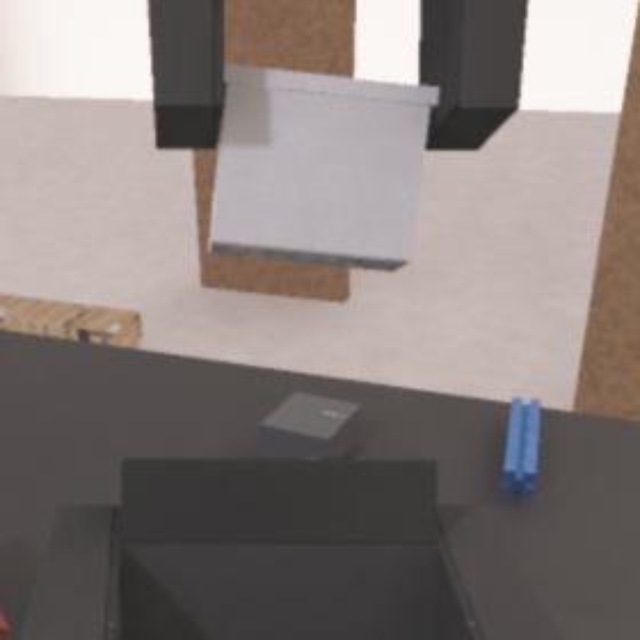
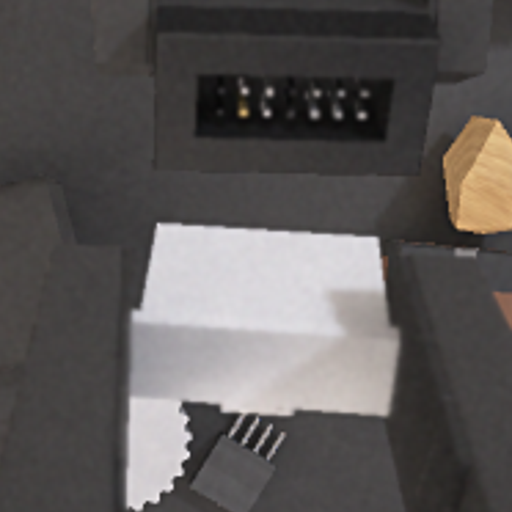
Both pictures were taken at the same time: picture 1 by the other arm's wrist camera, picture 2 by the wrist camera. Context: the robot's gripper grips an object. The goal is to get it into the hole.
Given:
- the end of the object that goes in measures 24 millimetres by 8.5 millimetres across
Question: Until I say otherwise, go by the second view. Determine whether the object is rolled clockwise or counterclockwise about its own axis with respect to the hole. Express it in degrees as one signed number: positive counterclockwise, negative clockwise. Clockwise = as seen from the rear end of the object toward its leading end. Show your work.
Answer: Across its leading end, its midline runs from (156, 255) to (373, 269)
Matched to the hole, that would run from (156, 254) to (373, 270)
So it's rolled about 0°
=> 0
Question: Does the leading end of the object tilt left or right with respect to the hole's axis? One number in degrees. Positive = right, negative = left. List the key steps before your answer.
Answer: Leading end at (264, 262)
20 mm back along its center line: (261, 367)
If it were straight, that would be at (279, 377)
The difference has a component of 16.4 px left
At about 10.31 px/mm, that's 16.4 / 10.31 = 1.6 mm
Its rear end leans asin(1.6 / 20) = 5° that way, so its leading end points right
=> 5
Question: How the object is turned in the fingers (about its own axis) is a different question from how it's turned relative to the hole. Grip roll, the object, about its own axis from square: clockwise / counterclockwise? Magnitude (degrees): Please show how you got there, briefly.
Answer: Across its leading end, its midline runs from (156, 255) to (373, 269)
Square in the fingers, that would run from (156, 254) to (373, 270)
So it's rolled about 1° counterclockwise
=> Counterclockwise, 1 degree
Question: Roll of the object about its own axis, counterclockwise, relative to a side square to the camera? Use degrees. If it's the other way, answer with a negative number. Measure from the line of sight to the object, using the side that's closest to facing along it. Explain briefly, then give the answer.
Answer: Across its leading end, its midline runs from (156, 255) to (373, 269)
Square to the camera, that would run from (156, 259) to (373, 265)
So it's rolled about 2° clockwise
=> -2
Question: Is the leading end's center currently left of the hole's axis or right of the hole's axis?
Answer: Left
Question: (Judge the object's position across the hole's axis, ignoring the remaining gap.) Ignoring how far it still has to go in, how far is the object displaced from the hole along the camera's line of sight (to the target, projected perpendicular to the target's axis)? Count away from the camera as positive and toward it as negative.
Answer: +5.5 mm
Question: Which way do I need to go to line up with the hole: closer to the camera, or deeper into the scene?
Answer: Closer to the camera.
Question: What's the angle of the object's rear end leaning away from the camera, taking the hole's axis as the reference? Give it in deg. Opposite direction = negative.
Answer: -4
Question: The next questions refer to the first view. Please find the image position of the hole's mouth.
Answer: (270, 458)
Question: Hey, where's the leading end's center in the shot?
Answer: (306, 258)
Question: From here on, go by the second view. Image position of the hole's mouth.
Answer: (293, 108)
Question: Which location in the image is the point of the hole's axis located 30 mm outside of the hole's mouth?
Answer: (320, 238)
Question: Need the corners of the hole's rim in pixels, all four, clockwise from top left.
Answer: (197, 73), (395, 78), (385, 142), (194, 137)
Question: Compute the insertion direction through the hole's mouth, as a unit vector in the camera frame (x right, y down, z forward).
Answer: [-0.01, -0.56, 0.83]
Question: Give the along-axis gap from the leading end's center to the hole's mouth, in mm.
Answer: 24.6 mm
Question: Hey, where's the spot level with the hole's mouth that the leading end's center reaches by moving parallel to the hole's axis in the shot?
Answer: (250, 155)
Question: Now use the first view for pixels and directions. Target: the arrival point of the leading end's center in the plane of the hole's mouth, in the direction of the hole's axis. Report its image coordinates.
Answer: (304, 458)
